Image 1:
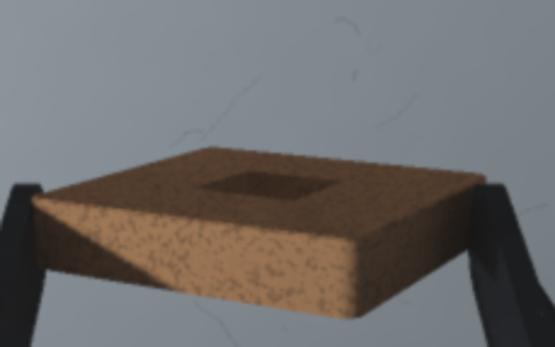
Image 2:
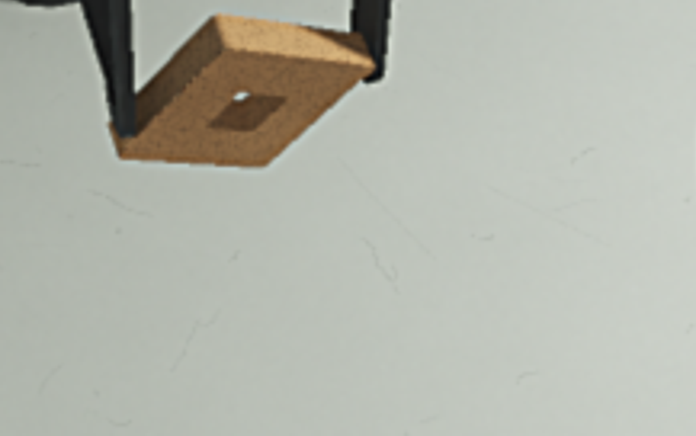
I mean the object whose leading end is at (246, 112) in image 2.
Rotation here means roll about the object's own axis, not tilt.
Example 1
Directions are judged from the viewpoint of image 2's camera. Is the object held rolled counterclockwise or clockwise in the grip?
clockwise

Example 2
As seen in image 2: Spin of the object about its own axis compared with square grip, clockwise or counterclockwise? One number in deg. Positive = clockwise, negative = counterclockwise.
+29.0

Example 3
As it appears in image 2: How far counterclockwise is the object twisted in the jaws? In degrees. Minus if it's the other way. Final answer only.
-29.0
